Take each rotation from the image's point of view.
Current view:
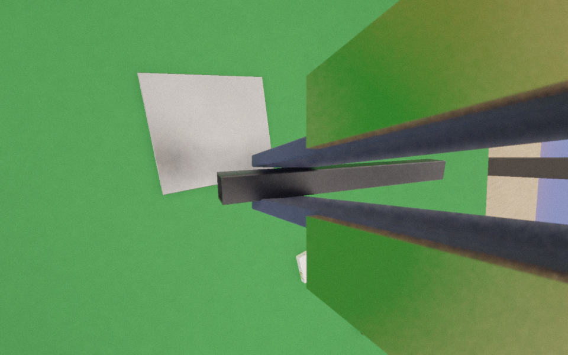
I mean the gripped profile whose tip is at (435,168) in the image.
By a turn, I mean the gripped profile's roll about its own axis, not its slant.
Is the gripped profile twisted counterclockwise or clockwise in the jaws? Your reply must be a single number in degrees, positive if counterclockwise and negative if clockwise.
-11
